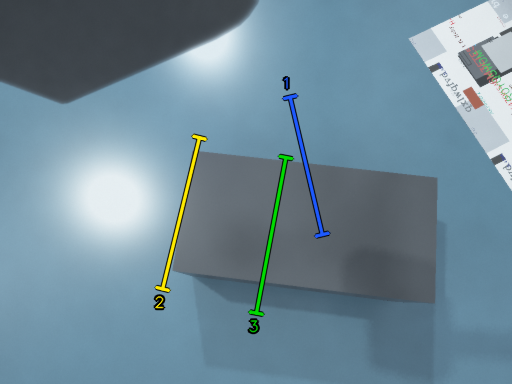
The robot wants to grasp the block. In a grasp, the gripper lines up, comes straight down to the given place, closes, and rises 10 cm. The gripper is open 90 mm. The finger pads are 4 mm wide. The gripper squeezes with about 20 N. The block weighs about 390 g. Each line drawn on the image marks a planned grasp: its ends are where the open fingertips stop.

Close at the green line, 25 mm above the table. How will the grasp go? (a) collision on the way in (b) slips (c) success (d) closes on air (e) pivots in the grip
c
